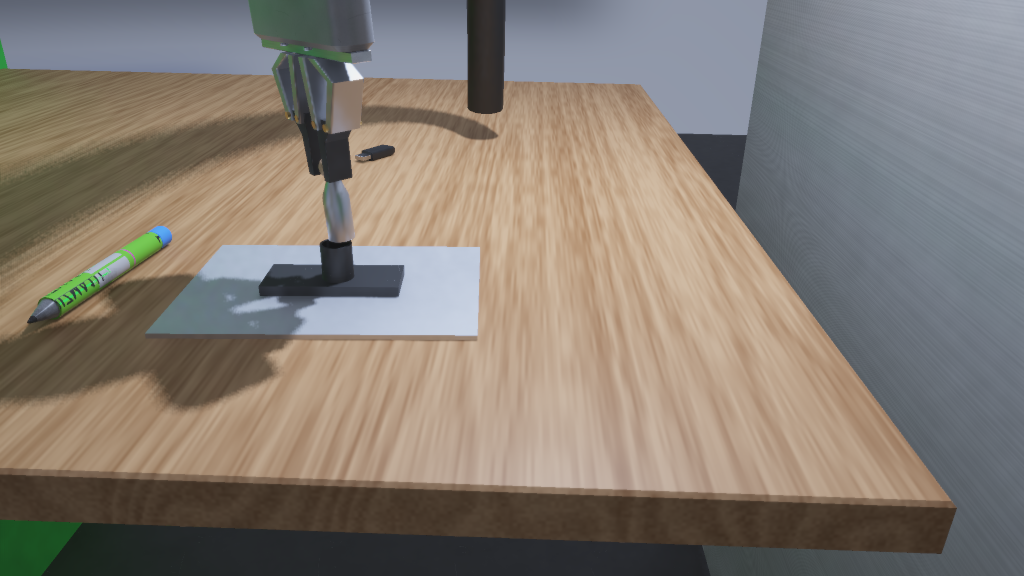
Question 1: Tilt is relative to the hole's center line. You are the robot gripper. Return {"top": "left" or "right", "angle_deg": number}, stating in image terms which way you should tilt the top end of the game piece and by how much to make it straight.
{"top": "right", "angle_deg": 4}
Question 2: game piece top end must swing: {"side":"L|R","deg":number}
{"side":"R","deg":4}
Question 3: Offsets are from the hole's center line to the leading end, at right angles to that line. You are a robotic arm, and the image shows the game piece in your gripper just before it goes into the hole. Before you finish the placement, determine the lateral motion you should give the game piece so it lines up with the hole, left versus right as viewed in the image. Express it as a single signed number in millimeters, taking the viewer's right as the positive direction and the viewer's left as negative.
-4 mm
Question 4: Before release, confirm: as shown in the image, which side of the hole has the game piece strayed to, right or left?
Right
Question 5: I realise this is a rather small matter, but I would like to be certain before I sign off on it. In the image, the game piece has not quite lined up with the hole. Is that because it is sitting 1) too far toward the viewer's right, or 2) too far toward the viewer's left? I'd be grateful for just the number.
1
